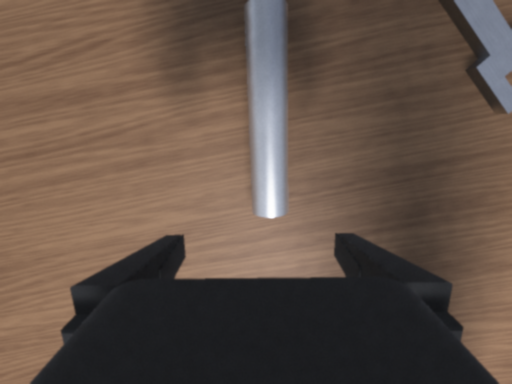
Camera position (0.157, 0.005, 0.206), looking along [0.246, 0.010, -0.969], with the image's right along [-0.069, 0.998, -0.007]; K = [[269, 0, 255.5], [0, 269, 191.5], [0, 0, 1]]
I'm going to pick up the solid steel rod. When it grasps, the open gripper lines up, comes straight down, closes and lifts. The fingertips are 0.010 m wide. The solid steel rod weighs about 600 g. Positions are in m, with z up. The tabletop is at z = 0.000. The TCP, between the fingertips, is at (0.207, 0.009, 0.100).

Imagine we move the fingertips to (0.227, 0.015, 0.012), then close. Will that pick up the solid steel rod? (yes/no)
no

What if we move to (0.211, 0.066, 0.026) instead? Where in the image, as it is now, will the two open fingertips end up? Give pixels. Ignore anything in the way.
(293, 210) and (385, 208)

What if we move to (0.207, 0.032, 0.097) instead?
(239, 246) and (385, 244)

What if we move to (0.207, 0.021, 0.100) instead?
(212, 247) and (361, 246)
